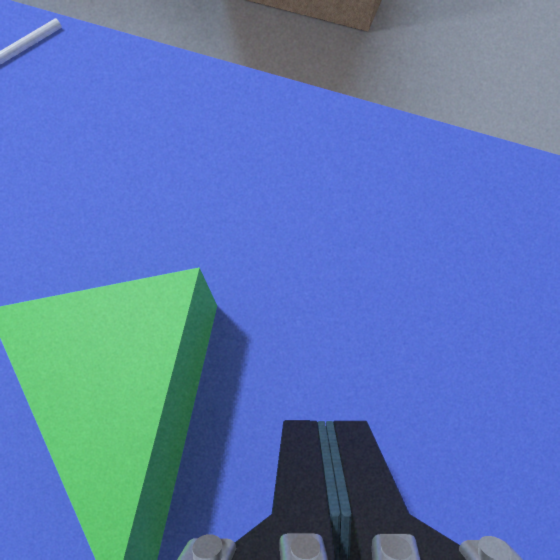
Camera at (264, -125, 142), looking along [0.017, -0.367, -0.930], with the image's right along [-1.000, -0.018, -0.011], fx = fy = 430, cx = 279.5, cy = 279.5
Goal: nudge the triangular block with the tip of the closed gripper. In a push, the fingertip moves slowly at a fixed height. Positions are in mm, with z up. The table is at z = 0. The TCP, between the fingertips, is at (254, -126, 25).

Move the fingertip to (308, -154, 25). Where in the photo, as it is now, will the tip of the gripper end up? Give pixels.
(126, 337)

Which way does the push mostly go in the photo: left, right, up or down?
left

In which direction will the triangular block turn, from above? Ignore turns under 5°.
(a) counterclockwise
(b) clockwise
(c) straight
a

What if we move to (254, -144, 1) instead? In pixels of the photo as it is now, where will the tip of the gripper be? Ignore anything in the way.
(317, 389)

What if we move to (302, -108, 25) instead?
(125, 526)
